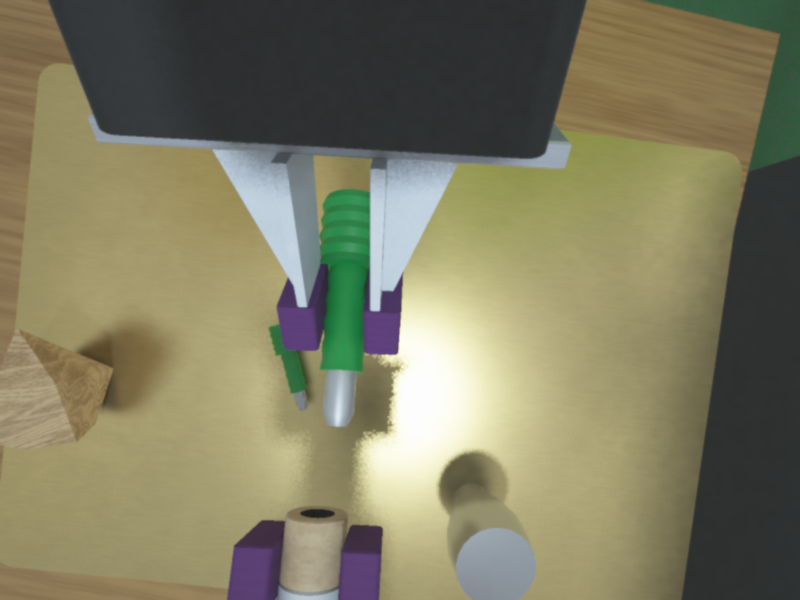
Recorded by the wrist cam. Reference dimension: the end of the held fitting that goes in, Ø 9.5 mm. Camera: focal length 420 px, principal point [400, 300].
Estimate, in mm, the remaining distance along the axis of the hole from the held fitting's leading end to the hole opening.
25.8 mm
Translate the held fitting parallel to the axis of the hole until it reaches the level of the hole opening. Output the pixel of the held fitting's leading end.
[329, 519]
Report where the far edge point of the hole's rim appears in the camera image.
[318, 508]
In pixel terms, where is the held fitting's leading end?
[337, 425]
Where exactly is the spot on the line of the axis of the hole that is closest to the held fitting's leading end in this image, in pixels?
[325, 423]
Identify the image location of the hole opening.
[317, 513]
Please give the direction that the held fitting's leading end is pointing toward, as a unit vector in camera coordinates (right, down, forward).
[-0.05, 0.97, -0.23]
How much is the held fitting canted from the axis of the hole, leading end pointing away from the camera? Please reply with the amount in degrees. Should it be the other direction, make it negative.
0
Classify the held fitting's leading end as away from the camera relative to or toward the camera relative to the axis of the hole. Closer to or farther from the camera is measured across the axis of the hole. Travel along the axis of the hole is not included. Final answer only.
toward
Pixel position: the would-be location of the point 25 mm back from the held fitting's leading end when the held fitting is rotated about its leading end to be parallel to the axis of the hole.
[344, 342]
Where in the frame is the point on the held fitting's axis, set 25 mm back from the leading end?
[344, 342]
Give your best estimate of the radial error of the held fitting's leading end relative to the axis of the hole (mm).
7.6
